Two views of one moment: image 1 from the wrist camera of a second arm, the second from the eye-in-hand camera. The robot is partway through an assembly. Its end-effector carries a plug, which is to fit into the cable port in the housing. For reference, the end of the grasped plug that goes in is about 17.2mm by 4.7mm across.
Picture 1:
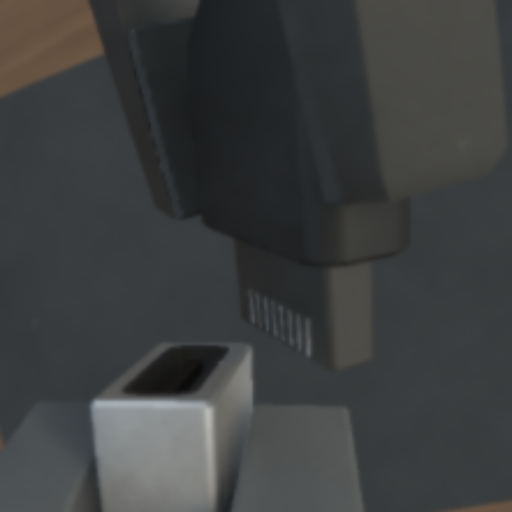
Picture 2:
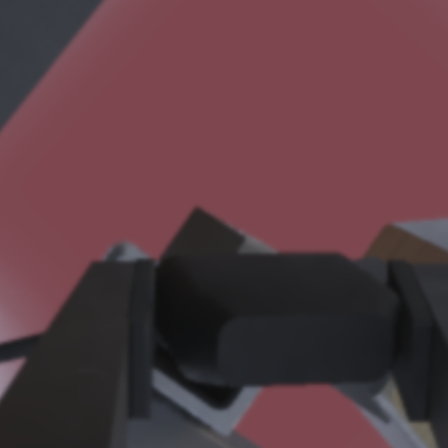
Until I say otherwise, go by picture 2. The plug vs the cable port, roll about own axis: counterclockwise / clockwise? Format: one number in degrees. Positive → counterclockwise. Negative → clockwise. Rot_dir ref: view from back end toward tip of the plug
35
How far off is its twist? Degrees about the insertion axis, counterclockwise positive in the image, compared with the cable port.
+35
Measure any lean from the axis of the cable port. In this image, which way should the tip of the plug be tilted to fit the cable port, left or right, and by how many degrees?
Right, 7 degrees
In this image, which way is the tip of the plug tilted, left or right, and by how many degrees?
Left, 7 degrees
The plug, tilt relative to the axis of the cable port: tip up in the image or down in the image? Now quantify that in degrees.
9° up
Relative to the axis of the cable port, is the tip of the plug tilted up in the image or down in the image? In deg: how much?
9° up
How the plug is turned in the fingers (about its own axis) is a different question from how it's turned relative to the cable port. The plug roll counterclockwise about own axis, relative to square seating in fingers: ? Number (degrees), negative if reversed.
-1
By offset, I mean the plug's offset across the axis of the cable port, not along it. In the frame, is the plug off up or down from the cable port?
up
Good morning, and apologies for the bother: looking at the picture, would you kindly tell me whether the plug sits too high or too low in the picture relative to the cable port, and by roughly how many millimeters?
Too high, by 10 mm
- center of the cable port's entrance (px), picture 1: (181, 367)
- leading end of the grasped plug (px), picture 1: (302, 337)
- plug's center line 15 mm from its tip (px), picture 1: (292, 178)
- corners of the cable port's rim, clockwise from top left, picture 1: (128, 392), (176, 347), (223, 347), (186, 393)
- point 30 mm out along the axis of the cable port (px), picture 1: (179, 53)
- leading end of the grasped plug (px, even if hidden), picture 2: (234, 273)
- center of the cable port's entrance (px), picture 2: (176, 349)
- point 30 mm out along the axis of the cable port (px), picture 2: (191, 385)
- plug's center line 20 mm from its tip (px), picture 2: (273, 315)
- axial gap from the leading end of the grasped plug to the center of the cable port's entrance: 3 mm
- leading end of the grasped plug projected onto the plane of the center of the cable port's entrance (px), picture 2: (232, 271)
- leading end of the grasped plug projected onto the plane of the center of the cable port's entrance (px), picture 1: (301, 369)
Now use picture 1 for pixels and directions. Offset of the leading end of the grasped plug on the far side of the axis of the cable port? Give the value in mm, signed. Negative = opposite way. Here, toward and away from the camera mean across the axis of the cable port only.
-2
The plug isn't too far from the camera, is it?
No, it isn't.
